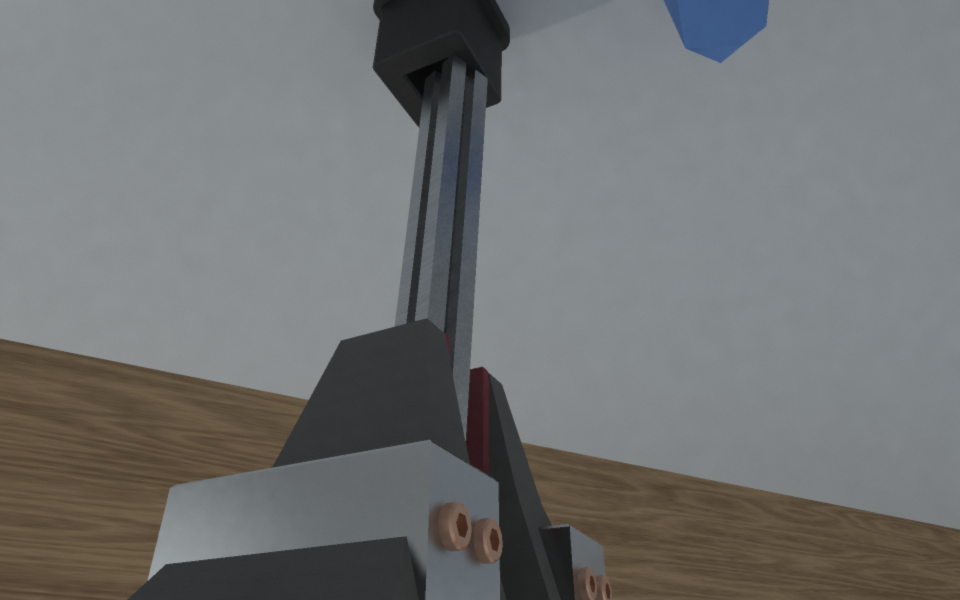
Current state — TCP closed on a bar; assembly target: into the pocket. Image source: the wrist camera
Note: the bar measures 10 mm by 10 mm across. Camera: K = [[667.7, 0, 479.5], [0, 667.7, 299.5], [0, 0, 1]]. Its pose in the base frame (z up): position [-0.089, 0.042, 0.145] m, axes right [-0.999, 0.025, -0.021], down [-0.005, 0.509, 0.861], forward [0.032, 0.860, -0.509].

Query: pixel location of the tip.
(456, 78)

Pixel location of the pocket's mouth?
(438, 85)

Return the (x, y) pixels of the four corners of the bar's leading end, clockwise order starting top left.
(425, 79), (453, 53), (487, 78), (459, 102)

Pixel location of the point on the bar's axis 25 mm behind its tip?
(448, 164)

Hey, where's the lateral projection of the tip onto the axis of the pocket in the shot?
(438, 86)

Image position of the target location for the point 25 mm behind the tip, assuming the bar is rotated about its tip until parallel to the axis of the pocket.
(451, 162)

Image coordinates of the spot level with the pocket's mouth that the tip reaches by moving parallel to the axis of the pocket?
(456, 77)

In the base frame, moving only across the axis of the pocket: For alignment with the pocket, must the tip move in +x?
Yes

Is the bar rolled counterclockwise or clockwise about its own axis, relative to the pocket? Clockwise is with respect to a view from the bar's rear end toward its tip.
Counterclockwise

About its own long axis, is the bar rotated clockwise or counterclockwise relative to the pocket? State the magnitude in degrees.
22 degrees counterclockwise

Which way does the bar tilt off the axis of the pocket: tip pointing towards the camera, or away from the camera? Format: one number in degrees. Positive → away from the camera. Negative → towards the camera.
-1

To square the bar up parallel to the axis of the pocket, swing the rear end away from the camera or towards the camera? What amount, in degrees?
1 degree towards

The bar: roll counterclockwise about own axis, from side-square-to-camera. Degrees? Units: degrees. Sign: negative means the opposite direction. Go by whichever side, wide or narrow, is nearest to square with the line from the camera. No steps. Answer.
-36

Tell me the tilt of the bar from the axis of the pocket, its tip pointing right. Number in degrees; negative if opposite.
1

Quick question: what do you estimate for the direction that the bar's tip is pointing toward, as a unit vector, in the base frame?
[-0.03, -0.02, -1.00]

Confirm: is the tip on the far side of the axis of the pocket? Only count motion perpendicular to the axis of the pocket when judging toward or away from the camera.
No

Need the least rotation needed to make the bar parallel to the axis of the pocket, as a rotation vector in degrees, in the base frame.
[1, -2, 0]

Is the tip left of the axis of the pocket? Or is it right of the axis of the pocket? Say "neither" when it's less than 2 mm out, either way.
Right

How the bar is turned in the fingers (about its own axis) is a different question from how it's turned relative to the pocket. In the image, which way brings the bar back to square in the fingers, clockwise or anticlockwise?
clockwise

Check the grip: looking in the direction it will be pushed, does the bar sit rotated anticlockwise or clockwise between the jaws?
It sits rotated anticlockwise between the jaws.
